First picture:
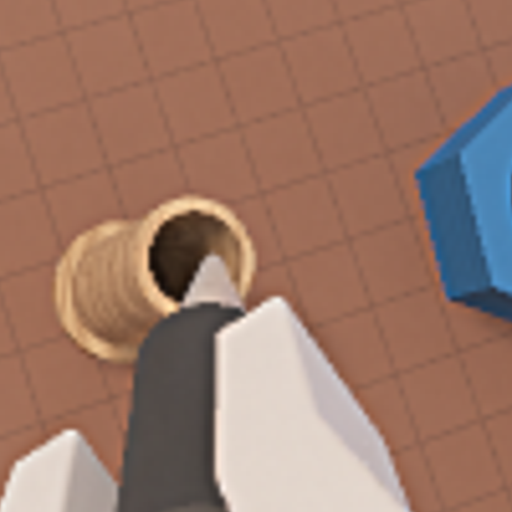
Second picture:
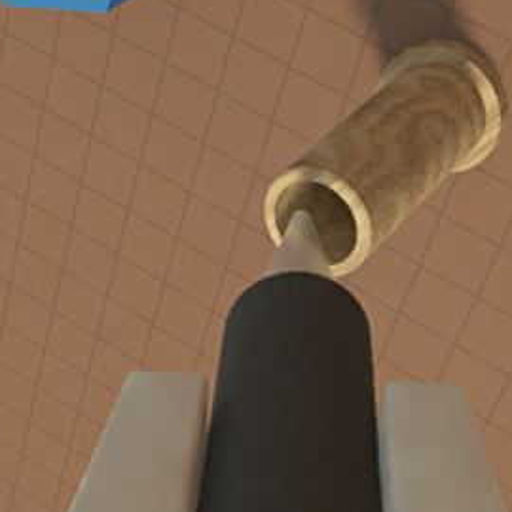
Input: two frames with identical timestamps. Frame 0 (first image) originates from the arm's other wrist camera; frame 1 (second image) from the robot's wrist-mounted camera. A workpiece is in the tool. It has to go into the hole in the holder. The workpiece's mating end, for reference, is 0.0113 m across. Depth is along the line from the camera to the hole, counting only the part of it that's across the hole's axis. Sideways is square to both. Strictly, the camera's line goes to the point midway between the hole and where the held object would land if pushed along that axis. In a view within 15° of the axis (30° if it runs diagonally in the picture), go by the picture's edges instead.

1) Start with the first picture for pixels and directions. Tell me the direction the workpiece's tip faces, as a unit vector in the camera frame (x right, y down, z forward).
[0.04, -0.19, 0.98]
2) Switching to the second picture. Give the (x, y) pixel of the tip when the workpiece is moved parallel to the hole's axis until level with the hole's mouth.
[309, 211]
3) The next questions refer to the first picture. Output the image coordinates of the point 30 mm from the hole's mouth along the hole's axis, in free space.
[272, 226]
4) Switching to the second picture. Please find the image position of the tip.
[301, 218]
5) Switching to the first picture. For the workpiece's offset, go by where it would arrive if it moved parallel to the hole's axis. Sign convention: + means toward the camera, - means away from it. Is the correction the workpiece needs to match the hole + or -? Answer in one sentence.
The correction is +.
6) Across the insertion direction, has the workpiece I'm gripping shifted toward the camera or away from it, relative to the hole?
It has shifted away from the camera.
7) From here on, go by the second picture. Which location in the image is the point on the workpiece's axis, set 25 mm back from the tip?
[298, 295]
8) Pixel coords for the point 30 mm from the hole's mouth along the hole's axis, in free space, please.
[188, 341]
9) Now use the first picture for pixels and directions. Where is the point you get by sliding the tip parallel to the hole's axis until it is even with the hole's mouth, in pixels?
[208, 265]
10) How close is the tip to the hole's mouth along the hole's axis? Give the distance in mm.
2 mm
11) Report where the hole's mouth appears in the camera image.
[196, 259]
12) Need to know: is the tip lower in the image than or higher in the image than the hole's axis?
lower
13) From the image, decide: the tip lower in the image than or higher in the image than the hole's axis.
lower
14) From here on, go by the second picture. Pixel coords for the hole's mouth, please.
[315, 223]
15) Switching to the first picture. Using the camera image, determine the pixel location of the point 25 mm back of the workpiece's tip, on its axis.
[211, 334]
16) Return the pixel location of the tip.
[213, 263]
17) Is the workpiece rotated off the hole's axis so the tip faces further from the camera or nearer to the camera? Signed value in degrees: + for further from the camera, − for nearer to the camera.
25
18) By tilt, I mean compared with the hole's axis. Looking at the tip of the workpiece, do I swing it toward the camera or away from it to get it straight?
Toward
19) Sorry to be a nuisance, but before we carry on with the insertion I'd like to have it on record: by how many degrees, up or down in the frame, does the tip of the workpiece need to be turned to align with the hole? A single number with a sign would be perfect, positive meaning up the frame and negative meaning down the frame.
-15°
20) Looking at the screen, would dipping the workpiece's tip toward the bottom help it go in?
Yes
